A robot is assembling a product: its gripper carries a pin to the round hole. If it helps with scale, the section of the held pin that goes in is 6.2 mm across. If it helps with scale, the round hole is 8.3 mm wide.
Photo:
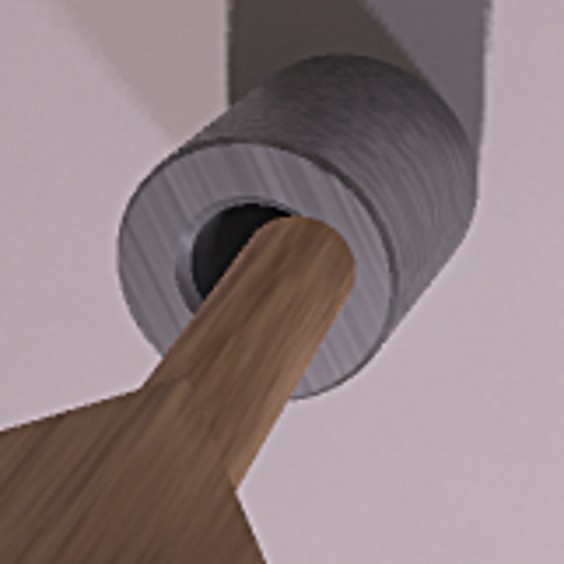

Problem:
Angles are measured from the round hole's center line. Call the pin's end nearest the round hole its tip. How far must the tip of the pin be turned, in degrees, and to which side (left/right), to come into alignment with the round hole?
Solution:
6.3 degrees, right
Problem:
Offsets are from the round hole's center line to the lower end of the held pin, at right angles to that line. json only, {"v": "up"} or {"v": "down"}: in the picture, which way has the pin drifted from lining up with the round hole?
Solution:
{"v": "up"}
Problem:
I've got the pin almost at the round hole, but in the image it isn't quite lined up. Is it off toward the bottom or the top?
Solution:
top
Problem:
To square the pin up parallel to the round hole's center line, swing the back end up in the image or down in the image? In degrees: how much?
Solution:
0.5° down
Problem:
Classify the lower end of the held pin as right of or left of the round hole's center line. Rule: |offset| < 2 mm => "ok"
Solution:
right
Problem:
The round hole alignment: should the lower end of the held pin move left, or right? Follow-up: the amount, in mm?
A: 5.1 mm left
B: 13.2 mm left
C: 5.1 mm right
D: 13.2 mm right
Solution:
A
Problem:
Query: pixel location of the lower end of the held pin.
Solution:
(299, 268)
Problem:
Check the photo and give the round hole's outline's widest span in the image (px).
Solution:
143
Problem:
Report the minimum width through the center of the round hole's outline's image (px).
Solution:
126
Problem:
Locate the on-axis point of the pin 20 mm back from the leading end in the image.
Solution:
(203, 415)
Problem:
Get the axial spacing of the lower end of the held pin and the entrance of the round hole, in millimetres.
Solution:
6.5
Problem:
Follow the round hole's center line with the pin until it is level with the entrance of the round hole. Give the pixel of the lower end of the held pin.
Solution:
(336, 229)
